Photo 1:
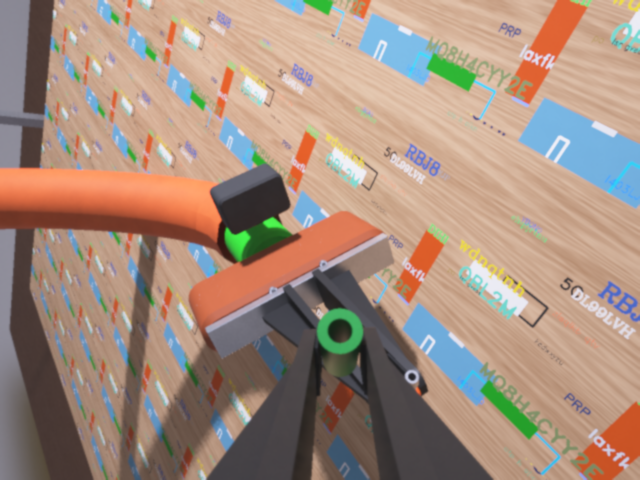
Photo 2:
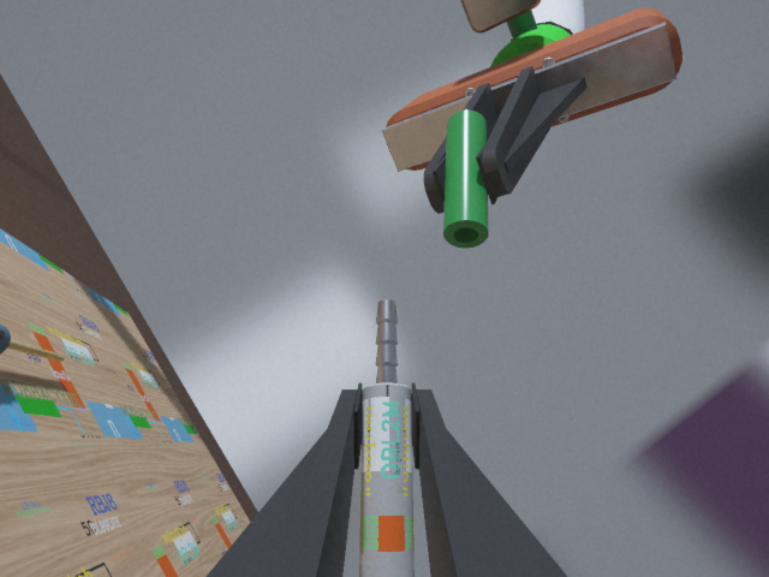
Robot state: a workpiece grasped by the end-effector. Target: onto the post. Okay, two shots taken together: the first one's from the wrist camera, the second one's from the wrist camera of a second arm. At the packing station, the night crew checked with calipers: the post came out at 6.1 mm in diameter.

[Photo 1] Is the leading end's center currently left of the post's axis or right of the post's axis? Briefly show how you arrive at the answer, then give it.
Leading end at (340, 359), post at (412, 376)
Gap along the axis ≈ 13.0 mm
Pushed straight on, it lands at (340, 371)
Its miss has a component of 71.3 px left
Scale that way ≈ 2.82 px/mm
Offset = 71.3 / 2.82 = 25.3 mm
Answer: left
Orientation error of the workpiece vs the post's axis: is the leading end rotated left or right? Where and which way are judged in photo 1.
left
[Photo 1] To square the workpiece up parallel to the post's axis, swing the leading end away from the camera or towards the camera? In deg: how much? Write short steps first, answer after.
If it were straight, the workpiece would be seen about 20° from end-on
It's seen about 10° from end-on
Its back end leans 20 - 10 = 10° towards the camera, so its leading end points away from the camera
Answer: towards, 10 deg
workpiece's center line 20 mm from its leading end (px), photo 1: (340, 347)
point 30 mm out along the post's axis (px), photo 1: (423, 345)
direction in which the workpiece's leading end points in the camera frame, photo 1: [0.04, 0.39, 0.92]
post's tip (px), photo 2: (386, 302)
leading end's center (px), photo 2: (465, 235)
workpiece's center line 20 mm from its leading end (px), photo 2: (466, 178)
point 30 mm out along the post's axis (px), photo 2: (386, 209)
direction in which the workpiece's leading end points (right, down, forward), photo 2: [-0.08, 0.85, -0.52]
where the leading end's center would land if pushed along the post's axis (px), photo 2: (468, 280)
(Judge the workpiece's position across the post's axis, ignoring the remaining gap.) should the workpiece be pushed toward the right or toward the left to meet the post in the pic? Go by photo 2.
toward the left
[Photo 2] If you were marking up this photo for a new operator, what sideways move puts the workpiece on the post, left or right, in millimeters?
Left, 21.7 mm
